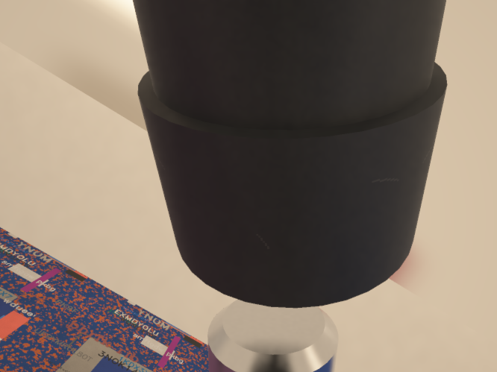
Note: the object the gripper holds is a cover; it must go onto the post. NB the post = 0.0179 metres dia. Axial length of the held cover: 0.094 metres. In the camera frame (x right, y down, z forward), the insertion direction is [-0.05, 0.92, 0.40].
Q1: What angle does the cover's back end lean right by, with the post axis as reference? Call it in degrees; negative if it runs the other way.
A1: -4
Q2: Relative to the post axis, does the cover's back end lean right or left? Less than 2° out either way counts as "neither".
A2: left
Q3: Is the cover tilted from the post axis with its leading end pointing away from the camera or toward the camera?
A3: away
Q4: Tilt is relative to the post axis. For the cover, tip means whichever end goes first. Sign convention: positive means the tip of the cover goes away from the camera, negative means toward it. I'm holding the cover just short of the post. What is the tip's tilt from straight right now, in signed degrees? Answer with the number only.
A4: 15
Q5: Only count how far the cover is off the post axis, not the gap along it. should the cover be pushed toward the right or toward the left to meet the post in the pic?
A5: toward the left
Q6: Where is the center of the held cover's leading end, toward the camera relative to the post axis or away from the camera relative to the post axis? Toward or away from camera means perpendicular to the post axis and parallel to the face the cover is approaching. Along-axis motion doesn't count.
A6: away
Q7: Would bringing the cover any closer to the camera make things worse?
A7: No
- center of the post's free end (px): (273, 319)
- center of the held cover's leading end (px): (293, 219)
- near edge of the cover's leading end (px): (294, 309)
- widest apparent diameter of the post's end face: 102 px
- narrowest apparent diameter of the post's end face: 63 px
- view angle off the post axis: 53°
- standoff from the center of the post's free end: 14 mm
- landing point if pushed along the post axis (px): (288, 315)
